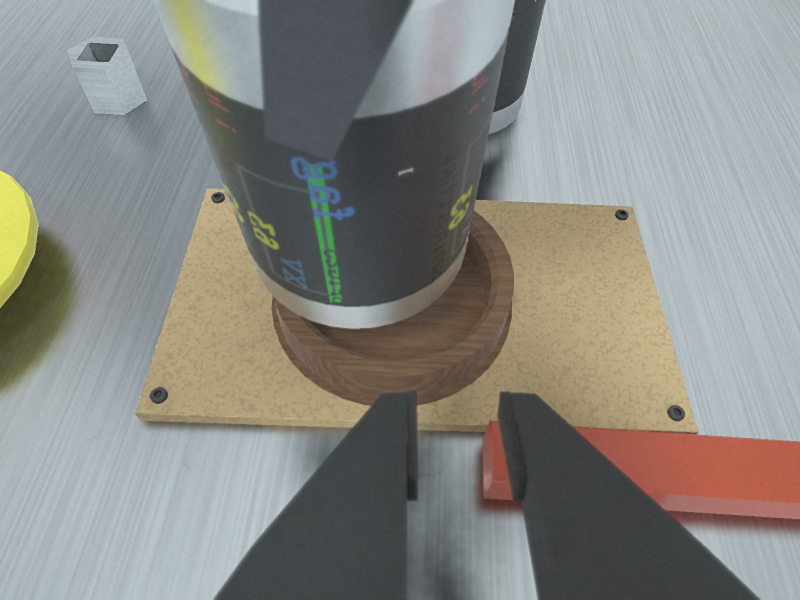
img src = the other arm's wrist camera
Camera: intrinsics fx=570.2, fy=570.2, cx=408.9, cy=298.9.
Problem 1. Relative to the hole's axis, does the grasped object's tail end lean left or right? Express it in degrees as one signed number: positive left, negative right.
1

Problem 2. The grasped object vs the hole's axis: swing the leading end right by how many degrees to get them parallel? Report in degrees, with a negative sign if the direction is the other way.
-1

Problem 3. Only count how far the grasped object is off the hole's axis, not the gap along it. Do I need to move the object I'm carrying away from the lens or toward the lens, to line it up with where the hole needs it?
I need to move it away from the lens.

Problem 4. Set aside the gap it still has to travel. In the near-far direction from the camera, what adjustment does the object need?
Move it farther from the camera.

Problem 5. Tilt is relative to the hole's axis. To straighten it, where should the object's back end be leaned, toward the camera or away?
It should be leaned away from the camera.

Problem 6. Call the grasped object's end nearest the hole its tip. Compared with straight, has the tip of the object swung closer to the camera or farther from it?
farther
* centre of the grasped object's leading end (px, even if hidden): (359, 237)
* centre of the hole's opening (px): (393, 268)
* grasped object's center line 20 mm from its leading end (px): (355, 189)
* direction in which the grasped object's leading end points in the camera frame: [-0.03, 0.50, 0.87]
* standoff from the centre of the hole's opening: 18.2 mm
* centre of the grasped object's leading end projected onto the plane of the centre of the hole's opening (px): (361, 277)
